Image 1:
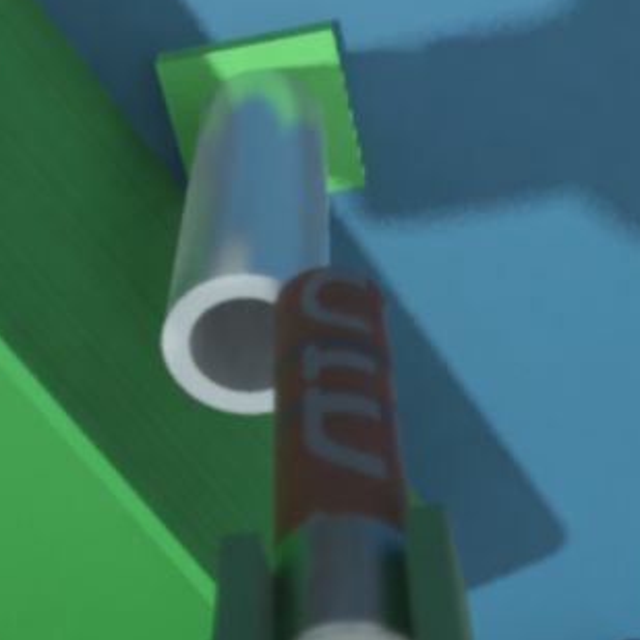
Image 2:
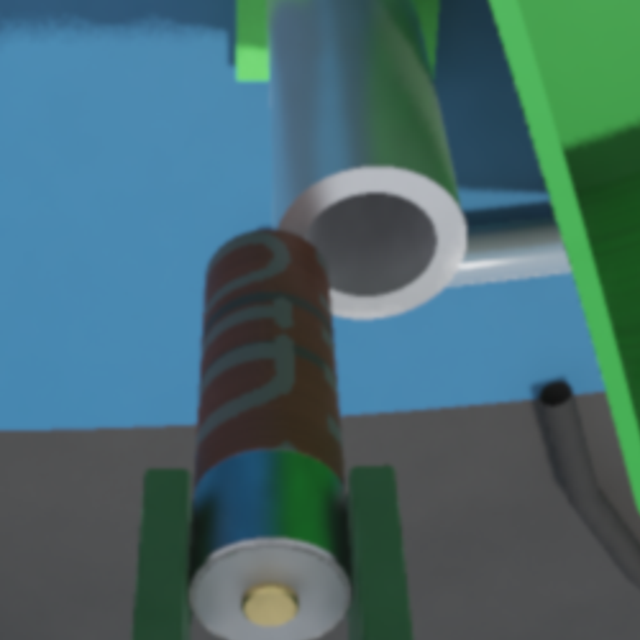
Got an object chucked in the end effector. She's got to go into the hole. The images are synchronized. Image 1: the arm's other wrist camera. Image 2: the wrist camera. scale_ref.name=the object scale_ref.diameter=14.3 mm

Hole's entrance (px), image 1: (247, 345)
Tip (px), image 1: (329, 308)
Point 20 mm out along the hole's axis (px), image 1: (239, 455)
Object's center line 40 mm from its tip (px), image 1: (346, 582)
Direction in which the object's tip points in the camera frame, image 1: [0.02, -0.48, 0.88]
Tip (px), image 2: (267, 279)
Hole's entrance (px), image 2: (370, 246)
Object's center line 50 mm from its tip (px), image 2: (270, 598)
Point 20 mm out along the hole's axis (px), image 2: (384, 365)
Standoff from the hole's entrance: 0.1 cm
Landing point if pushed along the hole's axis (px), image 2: (266, 275)
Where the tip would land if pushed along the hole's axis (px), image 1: (329, 305)
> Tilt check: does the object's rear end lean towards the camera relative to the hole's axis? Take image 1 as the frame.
No
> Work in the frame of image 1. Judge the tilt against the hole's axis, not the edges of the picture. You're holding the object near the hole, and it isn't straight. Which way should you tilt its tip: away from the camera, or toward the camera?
away
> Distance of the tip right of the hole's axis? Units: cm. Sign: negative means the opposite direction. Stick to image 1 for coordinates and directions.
1.0
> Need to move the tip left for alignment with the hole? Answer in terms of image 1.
Yes
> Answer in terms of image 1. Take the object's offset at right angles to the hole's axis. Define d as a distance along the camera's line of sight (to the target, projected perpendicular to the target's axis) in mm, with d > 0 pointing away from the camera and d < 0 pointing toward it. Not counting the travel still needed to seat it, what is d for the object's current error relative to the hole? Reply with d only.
-7
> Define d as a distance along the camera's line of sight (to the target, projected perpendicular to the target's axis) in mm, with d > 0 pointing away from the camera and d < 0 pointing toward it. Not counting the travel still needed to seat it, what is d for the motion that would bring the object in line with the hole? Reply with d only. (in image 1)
7
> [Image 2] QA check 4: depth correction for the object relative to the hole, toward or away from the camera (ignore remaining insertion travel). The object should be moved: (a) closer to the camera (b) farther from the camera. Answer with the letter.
a
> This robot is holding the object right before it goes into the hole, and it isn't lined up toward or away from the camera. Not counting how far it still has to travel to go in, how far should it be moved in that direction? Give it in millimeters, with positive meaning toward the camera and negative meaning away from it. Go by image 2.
+3 mm
